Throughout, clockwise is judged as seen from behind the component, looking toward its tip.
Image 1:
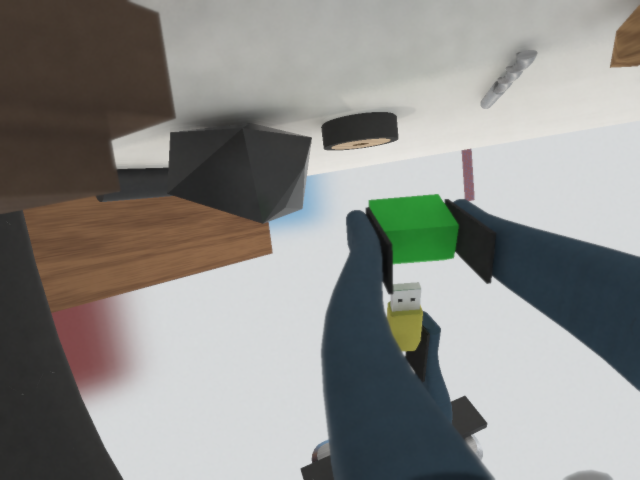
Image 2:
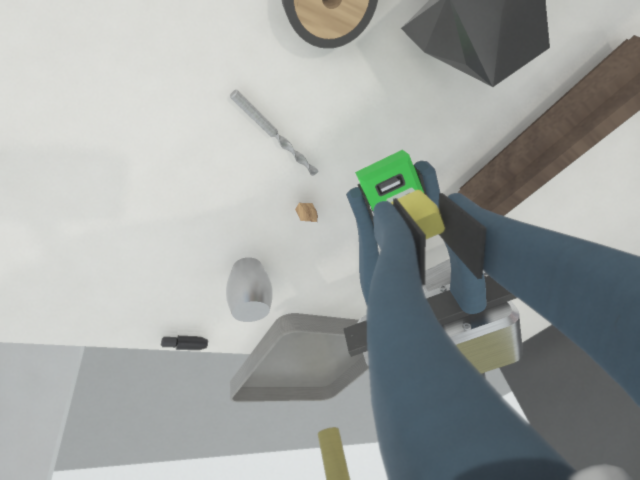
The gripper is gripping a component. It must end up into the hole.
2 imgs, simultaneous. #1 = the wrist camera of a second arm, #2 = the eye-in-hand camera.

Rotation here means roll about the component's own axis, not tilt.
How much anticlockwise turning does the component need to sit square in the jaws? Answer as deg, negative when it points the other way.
-20
